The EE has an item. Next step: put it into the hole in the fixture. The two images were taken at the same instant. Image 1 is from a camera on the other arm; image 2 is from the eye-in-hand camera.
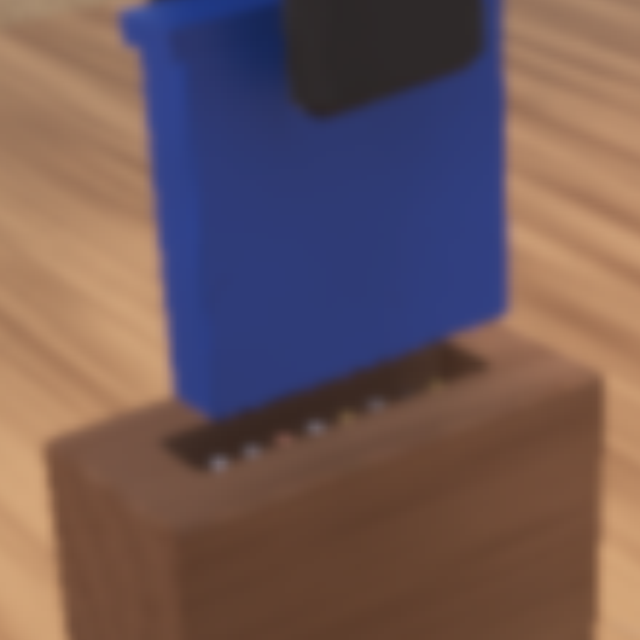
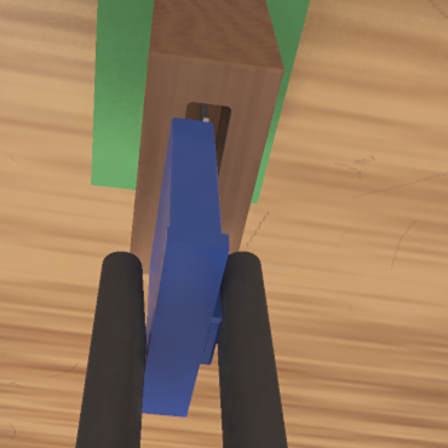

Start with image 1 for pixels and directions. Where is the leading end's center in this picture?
(346, 354)

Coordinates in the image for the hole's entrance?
(329, 402)

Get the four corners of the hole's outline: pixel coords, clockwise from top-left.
(153, 441), (444, 338), (496, 365), (200, 474)

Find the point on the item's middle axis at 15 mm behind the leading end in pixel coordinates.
(333, 130)

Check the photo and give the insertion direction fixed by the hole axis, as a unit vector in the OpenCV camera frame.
[0.05, 0.86, 0.52]

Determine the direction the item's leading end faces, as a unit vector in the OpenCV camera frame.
[0.06, 0.85, 0.52]

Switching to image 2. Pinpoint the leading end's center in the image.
(178, 201)

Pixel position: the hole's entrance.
(195, 185)

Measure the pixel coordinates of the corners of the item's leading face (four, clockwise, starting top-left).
(171, 115), (214, 121), (184, 271), (149, 267)

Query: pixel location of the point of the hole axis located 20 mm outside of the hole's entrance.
(198, 286)

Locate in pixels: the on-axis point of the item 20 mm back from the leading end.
(178, 308)

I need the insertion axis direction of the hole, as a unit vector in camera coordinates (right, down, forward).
[0.00, -0.69, 0.72]

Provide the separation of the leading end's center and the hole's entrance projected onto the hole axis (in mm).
4.3 mm

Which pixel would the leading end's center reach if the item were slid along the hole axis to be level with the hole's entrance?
(179, 182)

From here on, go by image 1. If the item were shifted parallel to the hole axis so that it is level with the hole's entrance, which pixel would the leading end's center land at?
(348, 415)

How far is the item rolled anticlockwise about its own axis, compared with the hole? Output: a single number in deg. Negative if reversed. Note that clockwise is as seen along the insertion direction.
-1

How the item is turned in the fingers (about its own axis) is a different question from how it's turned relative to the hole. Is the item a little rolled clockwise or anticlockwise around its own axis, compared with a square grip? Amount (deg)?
Clockwise, 8 deg

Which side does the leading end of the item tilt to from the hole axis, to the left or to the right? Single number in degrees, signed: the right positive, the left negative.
1

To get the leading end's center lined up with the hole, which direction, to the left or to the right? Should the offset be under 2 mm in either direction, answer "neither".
neither

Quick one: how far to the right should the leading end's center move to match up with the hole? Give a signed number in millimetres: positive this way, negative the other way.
-1.2

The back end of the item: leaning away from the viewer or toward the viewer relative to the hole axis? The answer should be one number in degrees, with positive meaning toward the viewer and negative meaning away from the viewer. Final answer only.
0

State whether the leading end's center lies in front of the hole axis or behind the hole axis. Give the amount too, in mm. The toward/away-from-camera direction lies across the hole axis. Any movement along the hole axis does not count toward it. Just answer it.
In front, 2.0 mm

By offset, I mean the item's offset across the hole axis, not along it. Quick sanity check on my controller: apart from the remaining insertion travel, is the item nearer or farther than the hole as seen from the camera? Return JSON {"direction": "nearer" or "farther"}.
{"direction": "nearer"}

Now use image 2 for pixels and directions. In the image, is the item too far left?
Yes

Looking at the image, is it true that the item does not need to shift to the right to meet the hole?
No
